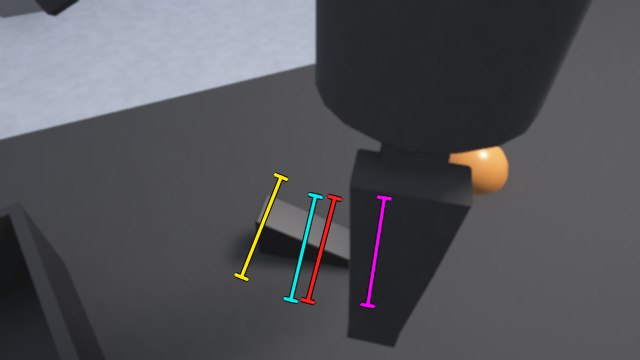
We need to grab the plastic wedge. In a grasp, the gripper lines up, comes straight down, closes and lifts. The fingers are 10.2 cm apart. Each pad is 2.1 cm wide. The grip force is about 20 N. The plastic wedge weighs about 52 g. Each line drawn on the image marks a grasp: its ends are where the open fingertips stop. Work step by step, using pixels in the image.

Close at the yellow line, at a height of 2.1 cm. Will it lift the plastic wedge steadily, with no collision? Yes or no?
Open fingertips: [241, 277] and [281, 177]
Way in: clear.
The fingers overlap it by 2.0 cm from their tips.
Width at the pads: 2.6 cm
Once gripped, the pads press on it head-on.
Weight: about 52 g
Center of mass: [304, 236], 3.1 cm horizontally from the middle of where it's gripped
The pads can hold that.
Answer: Yes
